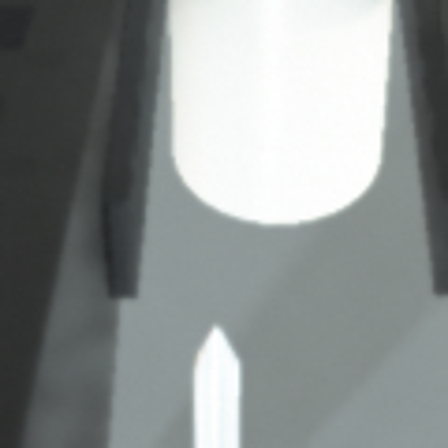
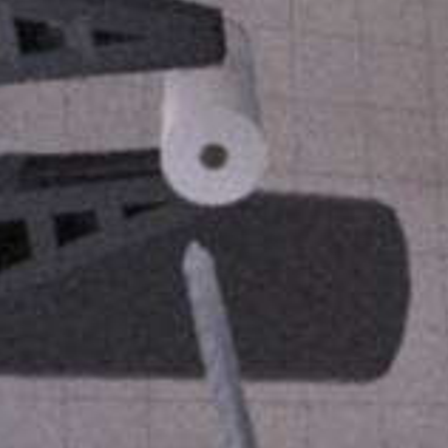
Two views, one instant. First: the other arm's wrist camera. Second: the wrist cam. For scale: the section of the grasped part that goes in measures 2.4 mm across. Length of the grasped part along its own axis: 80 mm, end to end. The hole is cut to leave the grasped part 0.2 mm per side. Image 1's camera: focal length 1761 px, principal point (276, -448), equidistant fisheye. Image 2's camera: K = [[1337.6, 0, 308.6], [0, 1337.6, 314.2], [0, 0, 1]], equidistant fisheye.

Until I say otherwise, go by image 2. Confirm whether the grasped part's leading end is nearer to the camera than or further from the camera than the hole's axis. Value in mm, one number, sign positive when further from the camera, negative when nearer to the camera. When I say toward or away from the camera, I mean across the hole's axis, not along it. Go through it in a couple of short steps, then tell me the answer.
Image 2: leading end at (193, 242), hole at (214, 157)
Image 1: leading end at (215, 328), hole at (277, 146)
Let g be the gap along the axis, d the offset away from image 2's camera, and s the offset to the right in image 2
s ≈ -2.1 mm
In image 2 it looks 7.5 mm out along the axis: 0.39 g + 0.92 d + 0.02 s = 7.5
In image 1 it looks 9.9 mm out along the axis: 0.69 g + 0.09 d - 0.72 s = 9.9
Solving: g = 11.7 mm, d = 3.2 mm
=> 3.2

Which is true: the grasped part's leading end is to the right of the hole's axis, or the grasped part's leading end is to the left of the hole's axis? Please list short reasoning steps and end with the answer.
Leading end at (193, 242), hole at (214, 157)
Gap along the axis ≈ 11.6 mm
Pushed straight in, it lands at (192, 188)
Its miss has a component of 22.3 px to the left
Scale that way ≈ 10.48 px/mm
Offset = 22.3 / 10.48 = 2.1 mm
=> Left
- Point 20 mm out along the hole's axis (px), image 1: (271, 384)
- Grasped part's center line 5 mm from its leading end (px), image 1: (216, 376)
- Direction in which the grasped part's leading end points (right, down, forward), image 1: [0.02, -0.85, -0.53]
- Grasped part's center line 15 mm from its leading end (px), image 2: (212, 326)
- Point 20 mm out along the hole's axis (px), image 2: (218, 252)
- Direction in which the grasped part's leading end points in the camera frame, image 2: [-0.17, -0.49, 0.86]
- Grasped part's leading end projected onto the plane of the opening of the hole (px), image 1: (214, 182)

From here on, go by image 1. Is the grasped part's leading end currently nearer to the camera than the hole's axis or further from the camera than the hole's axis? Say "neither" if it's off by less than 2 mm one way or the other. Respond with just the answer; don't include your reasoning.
Nearer

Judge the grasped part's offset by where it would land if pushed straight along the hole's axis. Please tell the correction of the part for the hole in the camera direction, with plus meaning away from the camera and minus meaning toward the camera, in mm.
+2.5 mm

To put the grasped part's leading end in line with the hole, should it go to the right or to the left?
Right

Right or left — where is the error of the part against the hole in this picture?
Left
